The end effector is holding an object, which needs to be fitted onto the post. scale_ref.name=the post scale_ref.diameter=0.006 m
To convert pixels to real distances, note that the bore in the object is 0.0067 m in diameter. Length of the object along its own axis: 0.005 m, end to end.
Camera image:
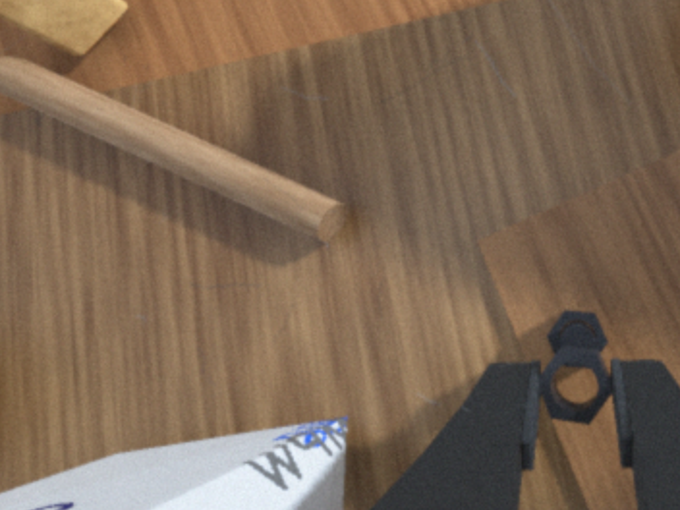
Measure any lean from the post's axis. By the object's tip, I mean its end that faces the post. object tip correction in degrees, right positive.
-6

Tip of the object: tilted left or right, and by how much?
Right by 6°

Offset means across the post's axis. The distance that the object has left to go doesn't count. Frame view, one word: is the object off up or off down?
down

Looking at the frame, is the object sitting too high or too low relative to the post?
Too low

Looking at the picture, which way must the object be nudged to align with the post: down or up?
Up
